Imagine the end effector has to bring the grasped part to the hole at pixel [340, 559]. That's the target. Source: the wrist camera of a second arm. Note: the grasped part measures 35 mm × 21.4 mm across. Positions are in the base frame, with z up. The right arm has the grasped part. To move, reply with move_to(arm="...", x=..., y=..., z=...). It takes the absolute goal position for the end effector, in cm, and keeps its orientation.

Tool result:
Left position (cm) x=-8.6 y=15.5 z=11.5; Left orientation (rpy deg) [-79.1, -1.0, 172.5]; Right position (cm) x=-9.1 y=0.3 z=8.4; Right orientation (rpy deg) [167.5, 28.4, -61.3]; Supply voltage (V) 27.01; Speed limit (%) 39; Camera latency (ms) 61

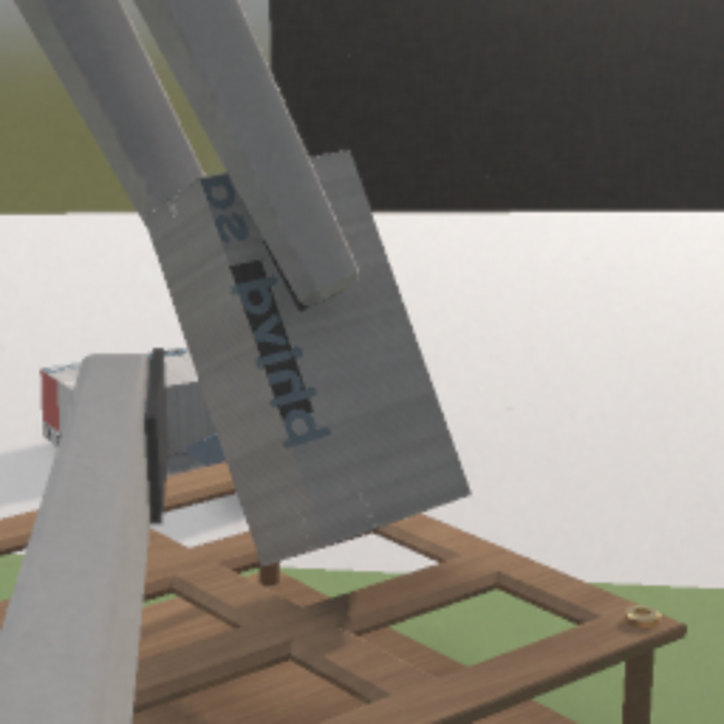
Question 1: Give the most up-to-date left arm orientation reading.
[-79.1, -1.0, 172.5]

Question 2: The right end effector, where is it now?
x=-9.1 y=0.3 z=8.4

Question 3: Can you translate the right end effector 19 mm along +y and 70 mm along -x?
move_to(arm="right", x=-16.1, y=2.2, z=8.4)
